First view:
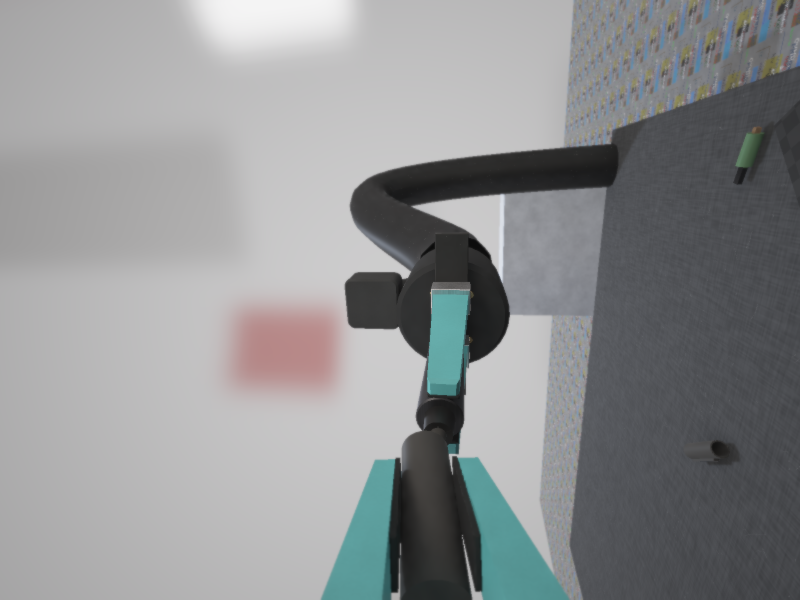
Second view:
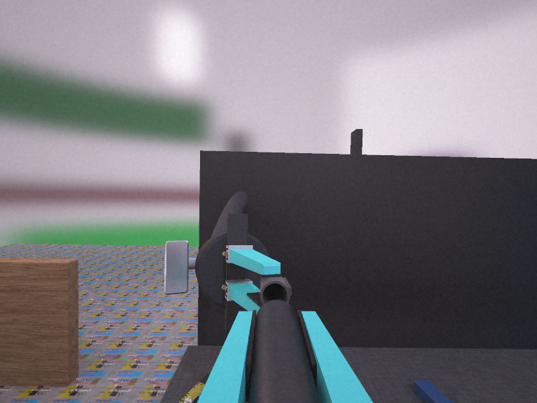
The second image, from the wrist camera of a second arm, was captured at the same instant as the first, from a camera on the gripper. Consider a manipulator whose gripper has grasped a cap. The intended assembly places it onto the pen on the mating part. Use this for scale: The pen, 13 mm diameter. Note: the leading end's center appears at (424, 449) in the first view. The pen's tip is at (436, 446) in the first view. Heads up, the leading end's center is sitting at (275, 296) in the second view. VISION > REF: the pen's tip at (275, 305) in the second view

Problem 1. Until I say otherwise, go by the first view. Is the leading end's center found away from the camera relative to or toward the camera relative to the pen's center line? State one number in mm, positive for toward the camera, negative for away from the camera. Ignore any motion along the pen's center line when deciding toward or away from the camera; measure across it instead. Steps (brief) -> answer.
The first view: leading end at (424, 449), pen at (436, 446)
The second view: leading end at (275, 296), pen at (275, 305)
Let g be the gap along the axis, d the offset away from the first view's camera, and s the offset to the right in the first view
s ≈ -4.4 mm
In the first view it looks 1.7 mm out along the axis: 0.64 g + 0.77 d + 0.02 s = 1.7
In the second view it looks 0.5 mm across the axis (right is positive): 1.0 d + 0.02 s = 0.5
Solving: g = 2.1 mm, d = 0.6 mm
Answer: -0.6
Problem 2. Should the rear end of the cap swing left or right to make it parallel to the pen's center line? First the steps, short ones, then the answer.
Leading end at (424, 449)
50 mm back along its center line: (435, 590)
If it were straight, that would be at (404, 590)
The difference has a component of 30.3 px right
At about 4.17 px/mm, that's 30.3 / 4.17 = 7.3 mm
Its rear end leans asin(7.3 / 50) = 8° that way, so its leading end points left
Answer: Left
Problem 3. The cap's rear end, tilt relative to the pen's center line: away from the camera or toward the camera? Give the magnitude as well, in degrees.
Toward, 2°
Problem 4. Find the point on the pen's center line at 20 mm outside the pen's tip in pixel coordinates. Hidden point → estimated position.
(432, 488)
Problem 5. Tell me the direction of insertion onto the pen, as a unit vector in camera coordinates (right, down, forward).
[0.16, -0.31, 0.94]
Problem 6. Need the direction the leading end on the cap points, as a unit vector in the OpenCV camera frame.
[0.01, -0.30, 0.95]
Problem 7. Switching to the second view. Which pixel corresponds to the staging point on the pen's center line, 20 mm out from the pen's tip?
(273, 292)
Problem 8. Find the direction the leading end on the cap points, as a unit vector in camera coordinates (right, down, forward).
[0.03, -0.15, -0.99]
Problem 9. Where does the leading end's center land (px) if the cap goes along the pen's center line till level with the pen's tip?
(275, 297)
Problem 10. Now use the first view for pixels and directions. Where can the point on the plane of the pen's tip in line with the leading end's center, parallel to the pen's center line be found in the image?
(425, 445)
